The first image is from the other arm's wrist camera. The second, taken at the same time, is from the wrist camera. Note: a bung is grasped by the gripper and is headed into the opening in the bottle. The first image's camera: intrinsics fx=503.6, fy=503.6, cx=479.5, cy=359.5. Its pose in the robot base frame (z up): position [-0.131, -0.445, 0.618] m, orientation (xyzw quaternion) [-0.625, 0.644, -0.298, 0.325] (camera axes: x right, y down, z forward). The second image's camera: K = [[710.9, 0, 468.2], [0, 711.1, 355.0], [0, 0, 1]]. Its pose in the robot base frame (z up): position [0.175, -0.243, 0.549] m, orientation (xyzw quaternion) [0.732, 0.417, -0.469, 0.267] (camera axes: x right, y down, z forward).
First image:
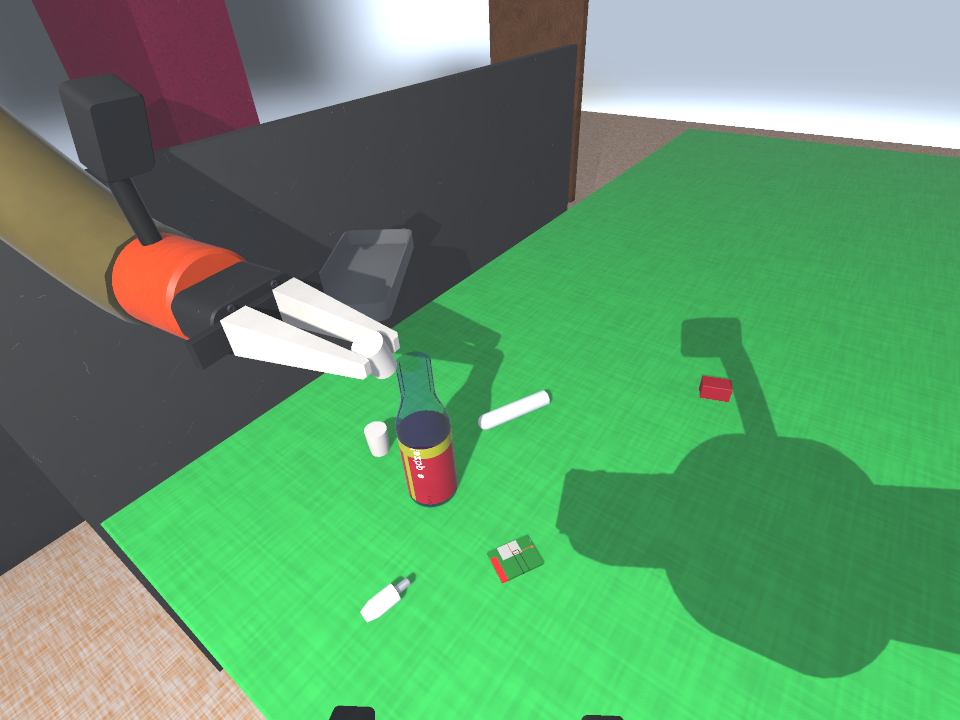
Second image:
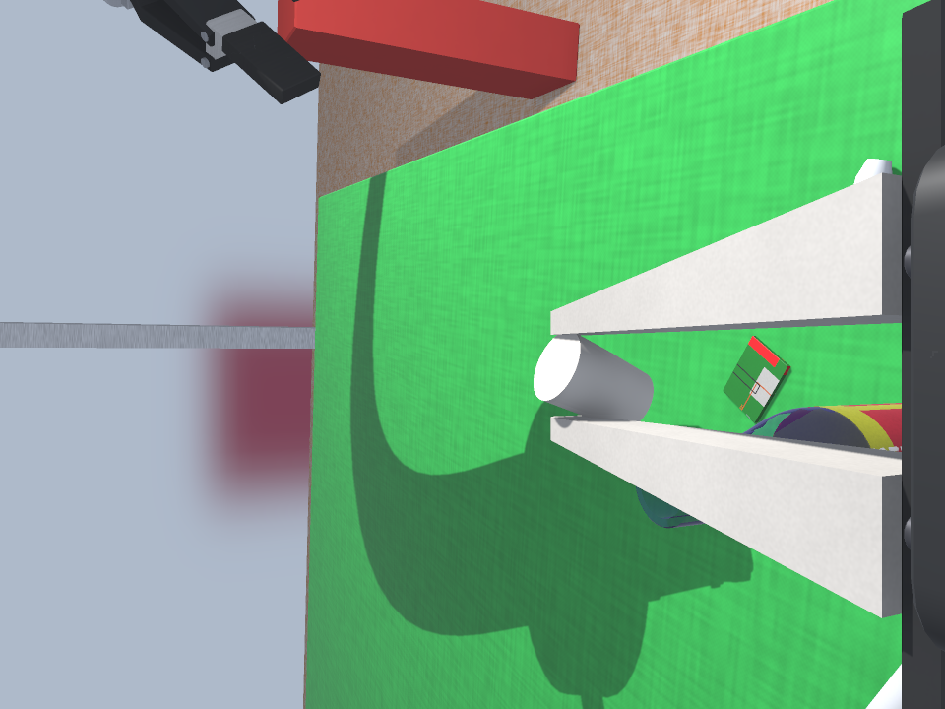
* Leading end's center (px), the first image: (384, 367)
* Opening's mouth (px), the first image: (412, 362)
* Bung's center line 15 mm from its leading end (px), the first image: (374, 354)
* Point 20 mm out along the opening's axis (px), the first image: (408, 336)
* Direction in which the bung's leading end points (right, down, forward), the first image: [0.23, 0.53, 0.82]
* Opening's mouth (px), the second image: (661, 484)
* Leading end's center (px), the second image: (631, 400)
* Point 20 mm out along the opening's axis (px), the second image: (600, 490)
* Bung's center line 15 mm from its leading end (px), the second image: (587, 379)
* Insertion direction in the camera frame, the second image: [0.91, 0.00, 0.42]
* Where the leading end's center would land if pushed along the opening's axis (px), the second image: (666, 399)
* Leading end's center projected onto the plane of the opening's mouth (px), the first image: (387, 382)
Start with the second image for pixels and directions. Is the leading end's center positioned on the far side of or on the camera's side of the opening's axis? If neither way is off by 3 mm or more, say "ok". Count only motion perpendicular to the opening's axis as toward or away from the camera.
Camera's side
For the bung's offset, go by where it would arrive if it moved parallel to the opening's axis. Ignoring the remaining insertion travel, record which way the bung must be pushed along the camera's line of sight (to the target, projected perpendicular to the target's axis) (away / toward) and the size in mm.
Away, 5.6 mm
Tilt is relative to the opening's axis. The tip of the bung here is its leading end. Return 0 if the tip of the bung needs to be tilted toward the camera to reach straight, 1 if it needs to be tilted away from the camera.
0
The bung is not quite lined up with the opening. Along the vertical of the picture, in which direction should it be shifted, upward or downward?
Downward
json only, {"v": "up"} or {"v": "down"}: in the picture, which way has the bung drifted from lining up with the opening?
{"v": "up"}
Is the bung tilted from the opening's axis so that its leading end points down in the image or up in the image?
Down
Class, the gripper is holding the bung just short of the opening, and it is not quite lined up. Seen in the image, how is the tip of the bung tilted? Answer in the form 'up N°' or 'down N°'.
down 21.6°
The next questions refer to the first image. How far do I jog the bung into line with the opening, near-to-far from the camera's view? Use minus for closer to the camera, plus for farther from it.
+15.6 mm
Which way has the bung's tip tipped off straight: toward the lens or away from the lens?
Away from the lens, by 16.0°.
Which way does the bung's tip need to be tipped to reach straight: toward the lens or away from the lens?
Toward the lens, by 16.0°.
